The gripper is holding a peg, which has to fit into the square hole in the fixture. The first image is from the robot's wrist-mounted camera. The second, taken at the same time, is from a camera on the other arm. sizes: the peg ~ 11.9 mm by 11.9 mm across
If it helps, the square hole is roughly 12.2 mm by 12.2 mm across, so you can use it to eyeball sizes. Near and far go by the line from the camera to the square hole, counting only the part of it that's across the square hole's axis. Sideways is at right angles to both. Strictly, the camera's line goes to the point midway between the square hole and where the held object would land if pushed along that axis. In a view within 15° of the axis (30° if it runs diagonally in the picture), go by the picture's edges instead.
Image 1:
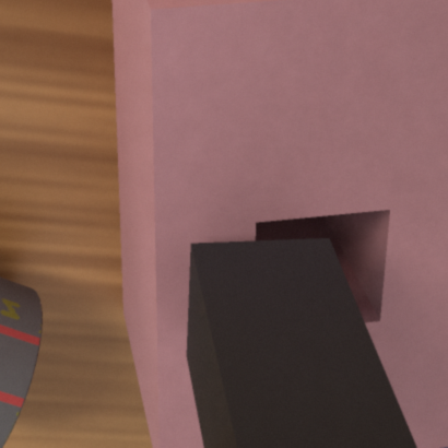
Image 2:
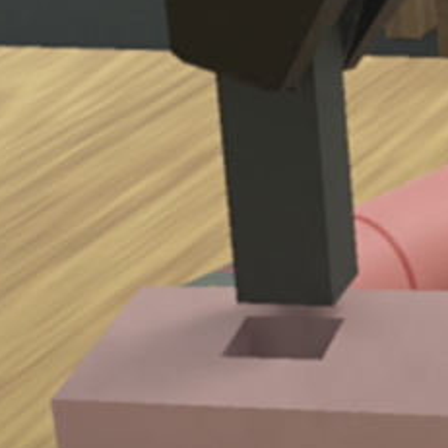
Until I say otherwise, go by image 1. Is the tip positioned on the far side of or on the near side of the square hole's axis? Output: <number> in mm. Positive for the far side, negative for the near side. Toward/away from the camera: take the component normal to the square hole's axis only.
-3

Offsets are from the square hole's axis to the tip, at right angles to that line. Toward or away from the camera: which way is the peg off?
Toward the camera

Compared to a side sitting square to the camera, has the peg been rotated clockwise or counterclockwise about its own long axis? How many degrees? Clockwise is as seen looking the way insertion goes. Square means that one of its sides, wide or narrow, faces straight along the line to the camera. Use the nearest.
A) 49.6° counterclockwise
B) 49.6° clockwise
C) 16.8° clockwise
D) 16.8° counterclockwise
C

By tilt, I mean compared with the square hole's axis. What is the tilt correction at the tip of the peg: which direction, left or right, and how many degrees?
Left, 2.9°

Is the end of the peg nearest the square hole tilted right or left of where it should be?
right

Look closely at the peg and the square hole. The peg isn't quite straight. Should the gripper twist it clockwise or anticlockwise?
anticlockwise

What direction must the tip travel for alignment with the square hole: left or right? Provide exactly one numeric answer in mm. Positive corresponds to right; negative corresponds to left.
+6

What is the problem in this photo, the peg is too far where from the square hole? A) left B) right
A

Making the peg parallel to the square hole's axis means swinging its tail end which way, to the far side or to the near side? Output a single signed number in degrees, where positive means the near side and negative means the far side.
-1.2
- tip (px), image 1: (256, 298)
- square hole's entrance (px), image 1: (320, 273)
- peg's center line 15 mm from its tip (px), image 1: (289, 412)
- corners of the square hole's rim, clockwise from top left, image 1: (255, 222), (390, 209), (380, 321), (252, 334)
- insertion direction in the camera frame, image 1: [-0.15, -0.47, 0.87]
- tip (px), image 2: (298, 288)
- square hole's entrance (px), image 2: (283, 337)
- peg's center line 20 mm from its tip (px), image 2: (284, 129)
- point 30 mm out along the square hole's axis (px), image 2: (257, 96)
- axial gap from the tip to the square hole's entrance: 3 mm
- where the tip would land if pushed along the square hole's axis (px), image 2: (301, 315)
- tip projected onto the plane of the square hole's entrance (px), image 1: (247, 276)

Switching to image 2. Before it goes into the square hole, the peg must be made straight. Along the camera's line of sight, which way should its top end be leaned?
Toward the camera
